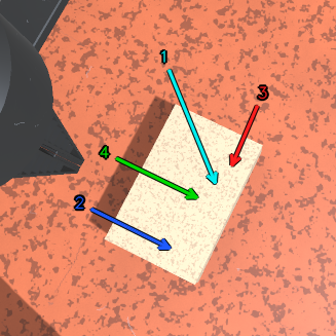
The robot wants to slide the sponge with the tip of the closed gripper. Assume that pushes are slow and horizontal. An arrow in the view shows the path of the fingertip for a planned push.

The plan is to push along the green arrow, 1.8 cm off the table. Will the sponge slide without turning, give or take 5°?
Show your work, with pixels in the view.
The push goes from (117, 158) to (196, 197).
In the view, it goes mostly right.
The center of mass is at (187, 193).
The push's line passes through the center of mass.
Pushing right, through the center of mass, slides it with almost no turn.
Answer: Yes.
